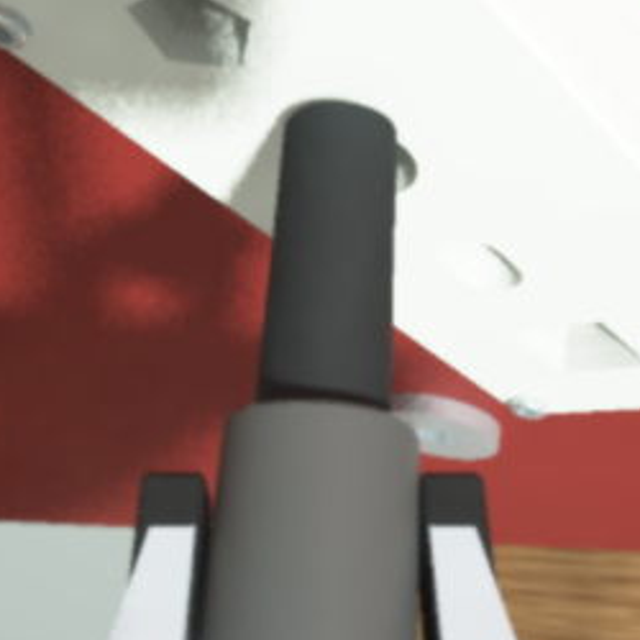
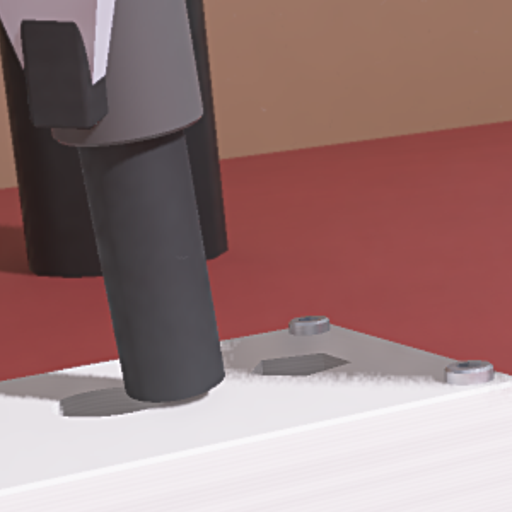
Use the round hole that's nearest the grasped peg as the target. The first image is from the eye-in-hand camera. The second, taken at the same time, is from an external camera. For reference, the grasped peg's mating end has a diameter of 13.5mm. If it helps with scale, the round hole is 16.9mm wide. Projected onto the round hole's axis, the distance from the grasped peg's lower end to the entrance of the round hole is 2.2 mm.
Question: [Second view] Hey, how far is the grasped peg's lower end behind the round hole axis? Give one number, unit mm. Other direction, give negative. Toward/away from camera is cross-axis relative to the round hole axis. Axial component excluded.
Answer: -2
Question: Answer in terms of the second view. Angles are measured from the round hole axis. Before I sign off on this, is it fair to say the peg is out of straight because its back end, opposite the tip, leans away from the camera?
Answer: No
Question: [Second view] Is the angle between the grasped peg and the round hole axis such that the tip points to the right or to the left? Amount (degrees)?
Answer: 4 degrees right
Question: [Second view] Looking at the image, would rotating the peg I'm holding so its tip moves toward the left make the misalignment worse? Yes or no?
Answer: No
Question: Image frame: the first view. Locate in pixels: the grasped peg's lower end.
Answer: (340, 134)
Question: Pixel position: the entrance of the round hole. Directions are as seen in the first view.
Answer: (353, 161)
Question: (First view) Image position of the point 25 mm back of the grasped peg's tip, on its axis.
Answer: (327, 334)
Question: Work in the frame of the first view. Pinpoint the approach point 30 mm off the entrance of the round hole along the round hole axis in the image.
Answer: (295, 386)
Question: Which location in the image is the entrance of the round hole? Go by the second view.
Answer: (112, 401)
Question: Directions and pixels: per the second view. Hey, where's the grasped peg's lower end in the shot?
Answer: (175, 381)
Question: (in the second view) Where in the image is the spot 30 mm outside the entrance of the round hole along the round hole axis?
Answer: (85, 179)
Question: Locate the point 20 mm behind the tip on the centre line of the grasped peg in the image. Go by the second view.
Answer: (149, 239)
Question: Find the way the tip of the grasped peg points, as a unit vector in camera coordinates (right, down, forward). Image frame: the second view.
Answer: [0.13, 0.92, 0.37]
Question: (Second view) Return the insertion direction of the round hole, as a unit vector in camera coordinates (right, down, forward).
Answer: [0.09, 0.97, 0.23]
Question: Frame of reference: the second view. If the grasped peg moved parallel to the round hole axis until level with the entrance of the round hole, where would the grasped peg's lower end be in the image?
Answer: (177, 397)
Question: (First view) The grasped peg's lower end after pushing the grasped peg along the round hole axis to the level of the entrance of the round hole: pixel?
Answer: (344, 119)
